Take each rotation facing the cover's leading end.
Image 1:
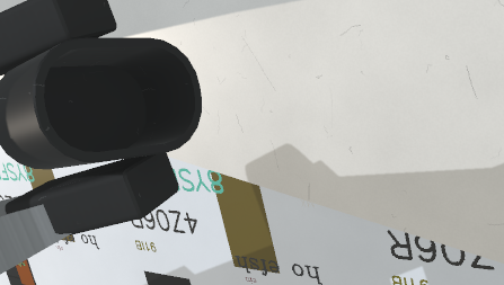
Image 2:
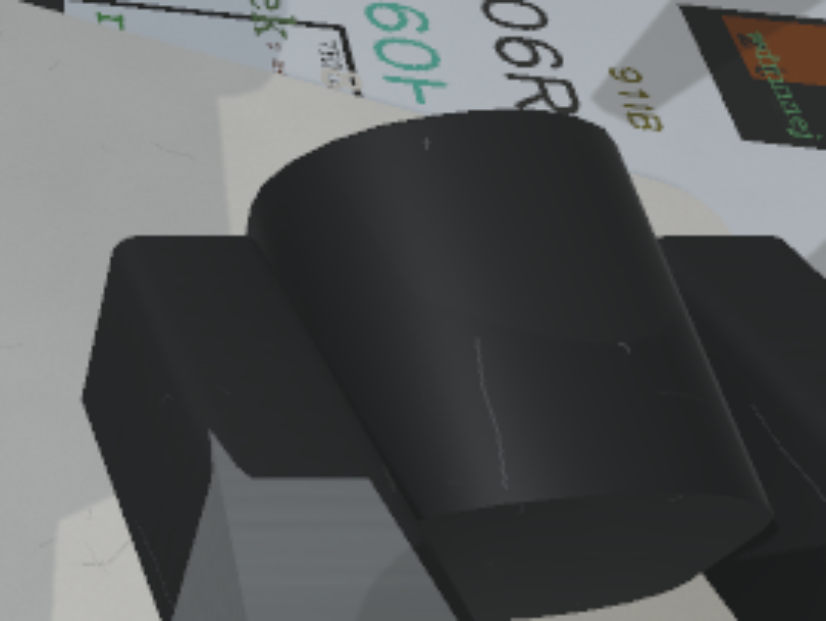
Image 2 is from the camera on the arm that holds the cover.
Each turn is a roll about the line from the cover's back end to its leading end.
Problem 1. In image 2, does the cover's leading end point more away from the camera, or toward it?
away
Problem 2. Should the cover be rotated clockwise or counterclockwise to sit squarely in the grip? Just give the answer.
counterclockwise
